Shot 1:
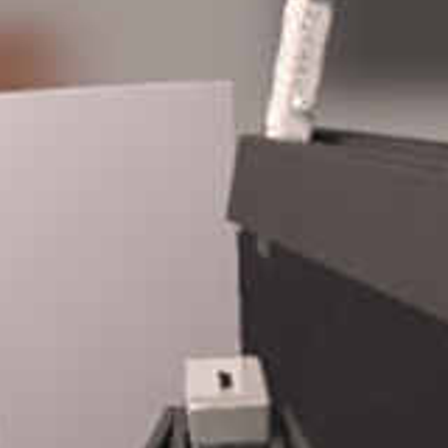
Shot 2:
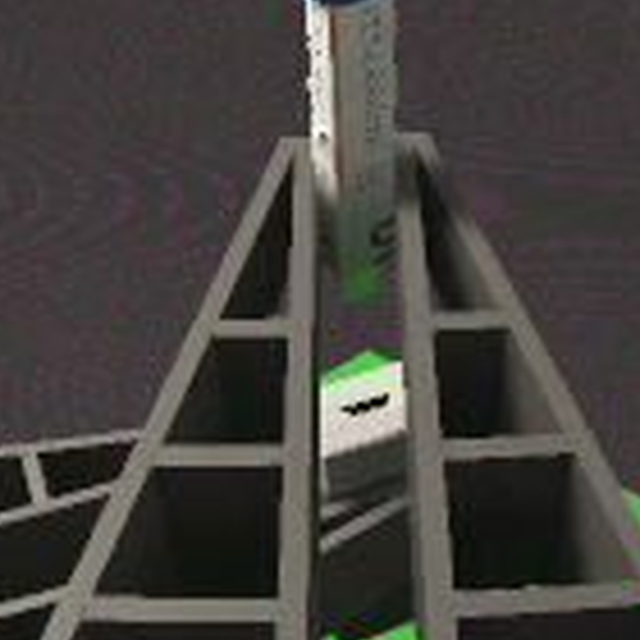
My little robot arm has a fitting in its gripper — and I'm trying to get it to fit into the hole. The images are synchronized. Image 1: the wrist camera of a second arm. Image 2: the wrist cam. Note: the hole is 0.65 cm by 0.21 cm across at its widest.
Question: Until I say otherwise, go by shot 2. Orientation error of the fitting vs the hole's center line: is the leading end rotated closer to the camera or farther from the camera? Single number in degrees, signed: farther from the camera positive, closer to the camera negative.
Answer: 10
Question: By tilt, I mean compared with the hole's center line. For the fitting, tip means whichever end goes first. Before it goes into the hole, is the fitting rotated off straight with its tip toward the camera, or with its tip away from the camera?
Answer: It's rotated with its tip away from the camera.
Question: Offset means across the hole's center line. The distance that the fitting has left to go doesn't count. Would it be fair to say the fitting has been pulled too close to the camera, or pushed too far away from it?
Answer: pulled
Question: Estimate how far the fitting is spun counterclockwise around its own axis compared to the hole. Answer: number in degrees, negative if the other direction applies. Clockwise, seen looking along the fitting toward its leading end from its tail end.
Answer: 7
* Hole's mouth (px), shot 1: [225, 379]
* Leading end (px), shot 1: [265, 255]
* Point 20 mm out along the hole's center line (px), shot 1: [224, 265]
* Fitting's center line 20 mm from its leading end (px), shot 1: [288, 128]
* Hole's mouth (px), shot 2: [367, 405]
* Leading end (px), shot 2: [359, 292]
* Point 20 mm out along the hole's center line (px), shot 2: [359, 275]
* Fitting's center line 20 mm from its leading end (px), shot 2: [354, 155]
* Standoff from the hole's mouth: 22 mm
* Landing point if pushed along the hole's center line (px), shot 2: [368, 441]
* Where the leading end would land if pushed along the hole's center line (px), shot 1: [265, 385]
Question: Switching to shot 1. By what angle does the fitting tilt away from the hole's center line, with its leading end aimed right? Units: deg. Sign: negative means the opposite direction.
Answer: -10
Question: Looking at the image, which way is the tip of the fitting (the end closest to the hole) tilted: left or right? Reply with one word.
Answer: left
